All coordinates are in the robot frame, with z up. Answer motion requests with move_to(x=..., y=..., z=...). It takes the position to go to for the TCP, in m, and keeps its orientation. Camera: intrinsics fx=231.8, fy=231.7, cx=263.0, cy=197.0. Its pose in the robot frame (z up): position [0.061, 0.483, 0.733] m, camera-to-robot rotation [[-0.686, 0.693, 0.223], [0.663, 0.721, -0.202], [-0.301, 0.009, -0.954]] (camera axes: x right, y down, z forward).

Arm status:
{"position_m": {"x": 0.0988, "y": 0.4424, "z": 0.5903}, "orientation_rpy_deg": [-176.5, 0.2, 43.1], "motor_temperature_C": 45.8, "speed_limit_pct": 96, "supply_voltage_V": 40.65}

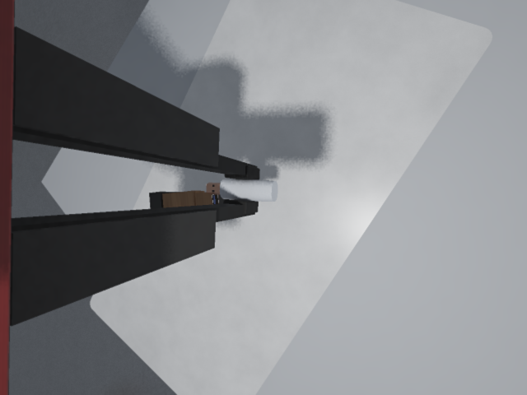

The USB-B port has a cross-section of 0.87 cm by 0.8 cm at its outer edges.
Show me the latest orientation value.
[-176.5, 0.2, 43.1]
